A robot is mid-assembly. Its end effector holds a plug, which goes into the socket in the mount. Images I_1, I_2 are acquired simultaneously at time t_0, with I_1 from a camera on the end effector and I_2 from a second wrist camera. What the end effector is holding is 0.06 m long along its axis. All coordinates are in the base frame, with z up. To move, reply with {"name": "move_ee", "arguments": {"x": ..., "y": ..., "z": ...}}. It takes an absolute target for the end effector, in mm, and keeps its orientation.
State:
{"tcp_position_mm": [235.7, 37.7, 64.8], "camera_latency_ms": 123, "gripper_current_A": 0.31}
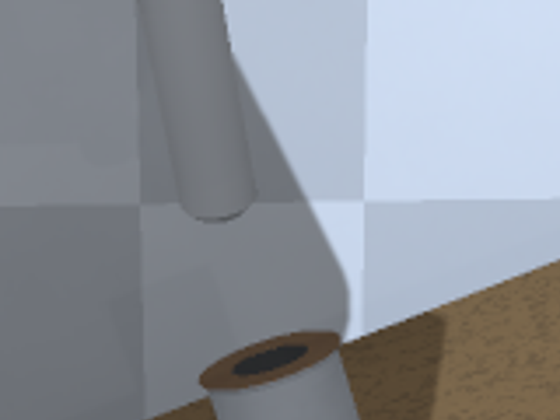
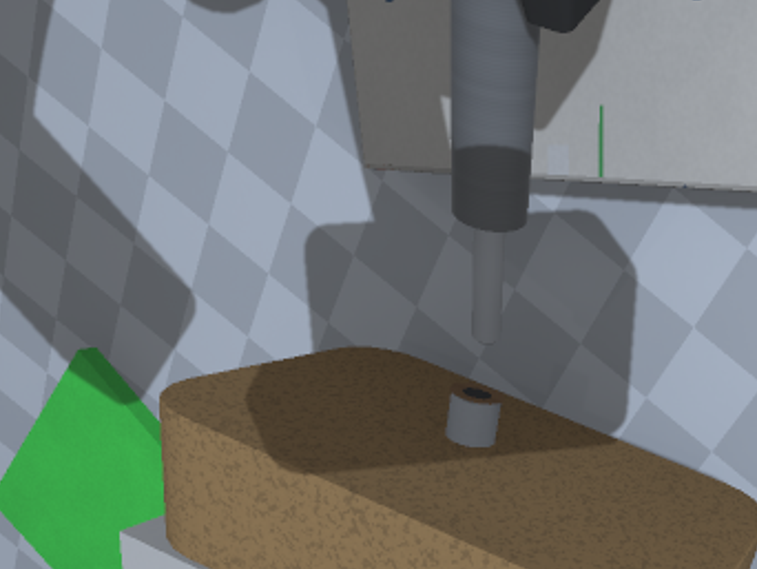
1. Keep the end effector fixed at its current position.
{"name": "move_ee", "arguments": {"x": 235.7, "y": 37.7, "z": 64.8}}
